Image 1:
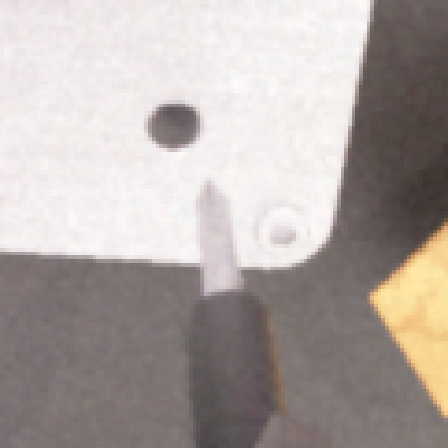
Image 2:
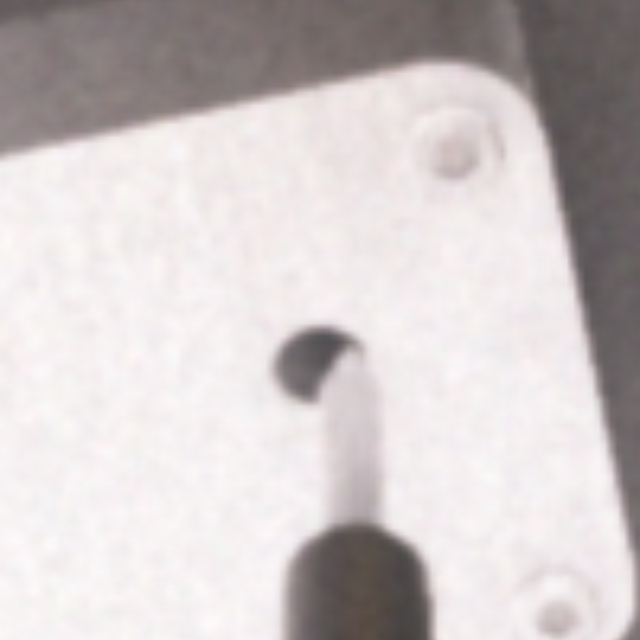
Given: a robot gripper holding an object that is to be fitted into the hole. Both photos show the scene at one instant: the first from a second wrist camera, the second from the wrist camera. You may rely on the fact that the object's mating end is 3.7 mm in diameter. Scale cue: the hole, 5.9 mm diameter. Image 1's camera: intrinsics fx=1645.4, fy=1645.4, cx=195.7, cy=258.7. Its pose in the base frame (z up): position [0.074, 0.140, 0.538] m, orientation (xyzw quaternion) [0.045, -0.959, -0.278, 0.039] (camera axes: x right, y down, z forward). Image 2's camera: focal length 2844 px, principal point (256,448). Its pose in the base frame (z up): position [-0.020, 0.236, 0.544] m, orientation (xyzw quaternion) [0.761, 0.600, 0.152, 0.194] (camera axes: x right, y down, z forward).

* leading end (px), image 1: (208,178)
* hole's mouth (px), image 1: (174,129)
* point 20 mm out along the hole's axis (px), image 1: (182,226)
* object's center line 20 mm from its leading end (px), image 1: (222,281)
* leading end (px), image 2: (350,351)
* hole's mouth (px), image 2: (321,369)
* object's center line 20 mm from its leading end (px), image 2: (354,514)
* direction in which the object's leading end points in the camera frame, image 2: [0.02, -0.48, 0.88]
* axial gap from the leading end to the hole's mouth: 6 mm
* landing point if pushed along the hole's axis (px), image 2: (348,310)
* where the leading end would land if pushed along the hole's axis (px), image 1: (205,152)

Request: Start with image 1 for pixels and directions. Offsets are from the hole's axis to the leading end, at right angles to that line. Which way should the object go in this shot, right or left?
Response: It should go left.

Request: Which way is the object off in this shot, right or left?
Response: It's off to the right.

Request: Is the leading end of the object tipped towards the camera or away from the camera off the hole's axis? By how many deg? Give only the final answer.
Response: 1° away

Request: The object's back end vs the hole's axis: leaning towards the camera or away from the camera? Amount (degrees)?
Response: 1° towards

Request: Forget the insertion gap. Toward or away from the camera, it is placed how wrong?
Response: Too far away from the camera

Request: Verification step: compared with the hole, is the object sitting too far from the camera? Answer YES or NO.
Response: YES

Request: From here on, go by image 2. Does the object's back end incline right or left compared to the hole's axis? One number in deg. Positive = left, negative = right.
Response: 1

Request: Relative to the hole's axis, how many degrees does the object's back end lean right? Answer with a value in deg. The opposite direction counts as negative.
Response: -1
